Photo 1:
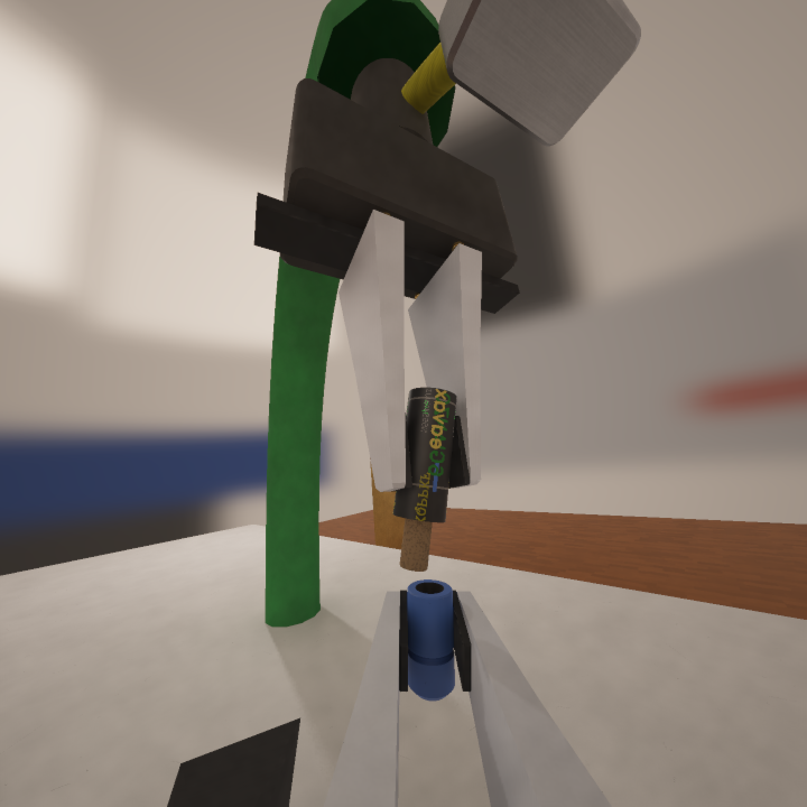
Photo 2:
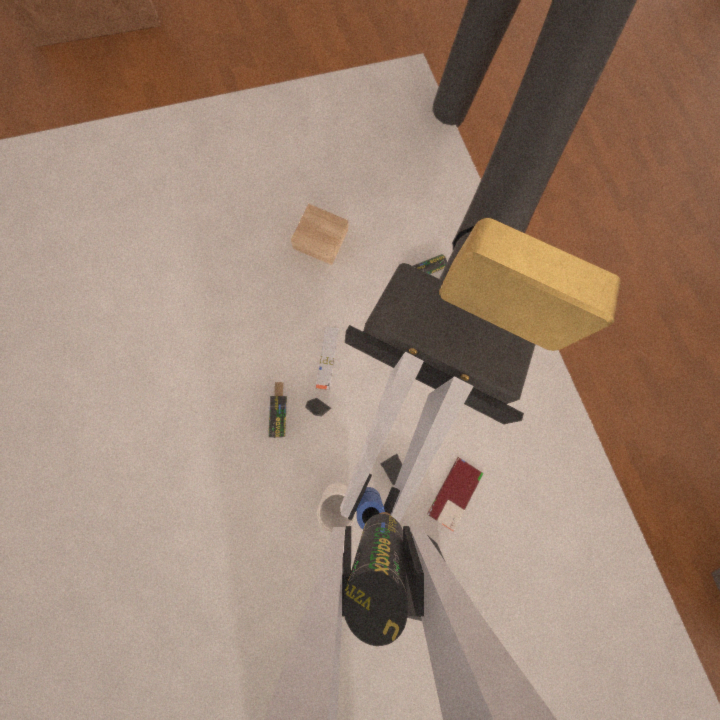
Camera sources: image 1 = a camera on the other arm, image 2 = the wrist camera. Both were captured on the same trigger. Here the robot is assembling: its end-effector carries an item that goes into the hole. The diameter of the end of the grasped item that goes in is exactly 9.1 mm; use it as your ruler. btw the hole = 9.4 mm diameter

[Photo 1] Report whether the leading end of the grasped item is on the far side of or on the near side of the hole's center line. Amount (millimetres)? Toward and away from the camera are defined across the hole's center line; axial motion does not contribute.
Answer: Near side, 3.3 mm
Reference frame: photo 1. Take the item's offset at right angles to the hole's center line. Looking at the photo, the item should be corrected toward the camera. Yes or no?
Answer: No
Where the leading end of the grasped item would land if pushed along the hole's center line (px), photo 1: x=413, y=591
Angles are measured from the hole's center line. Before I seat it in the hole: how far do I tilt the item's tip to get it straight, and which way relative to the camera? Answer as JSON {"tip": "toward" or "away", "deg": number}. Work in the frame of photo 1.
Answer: {"tip": "away", "deg": 4}
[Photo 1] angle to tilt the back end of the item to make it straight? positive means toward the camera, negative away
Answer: +4°
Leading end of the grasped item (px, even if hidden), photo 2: x=384, y=522
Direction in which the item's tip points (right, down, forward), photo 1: [-0.13, 0.96, -0.25]
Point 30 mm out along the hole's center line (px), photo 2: x=375, y=545
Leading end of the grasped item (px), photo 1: x=413, y=567
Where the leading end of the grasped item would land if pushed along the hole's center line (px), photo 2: x=383, y=516
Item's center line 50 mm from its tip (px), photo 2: x=377, y=588
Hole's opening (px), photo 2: x=371, y=516
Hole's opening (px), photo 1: x=429, y=587
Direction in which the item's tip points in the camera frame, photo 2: [0.14, 0.18, 0.97]
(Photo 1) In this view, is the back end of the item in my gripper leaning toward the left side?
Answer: No
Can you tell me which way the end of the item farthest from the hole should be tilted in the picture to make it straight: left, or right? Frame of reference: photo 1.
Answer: Left
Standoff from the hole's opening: 7.1 mm
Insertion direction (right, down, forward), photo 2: [-0.01, 0.18, 0.98]
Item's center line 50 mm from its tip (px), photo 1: x=430, y=416
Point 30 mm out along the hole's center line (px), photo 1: x=428, y=492
